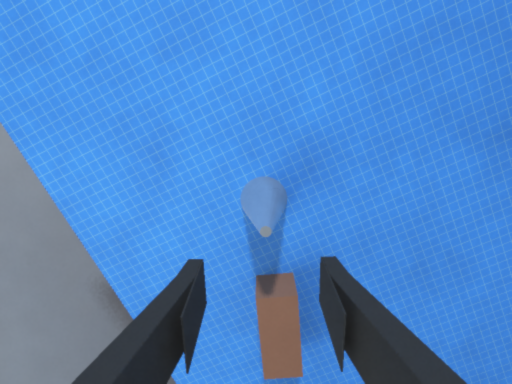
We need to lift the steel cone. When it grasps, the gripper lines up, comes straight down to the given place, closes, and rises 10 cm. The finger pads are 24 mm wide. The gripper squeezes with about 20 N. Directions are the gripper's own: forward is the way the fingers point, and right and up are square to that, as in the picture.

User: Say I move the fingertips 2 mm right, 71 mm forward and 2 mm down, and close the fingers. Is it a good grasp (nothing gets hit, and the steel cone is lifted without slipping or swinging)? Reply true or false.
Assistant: true
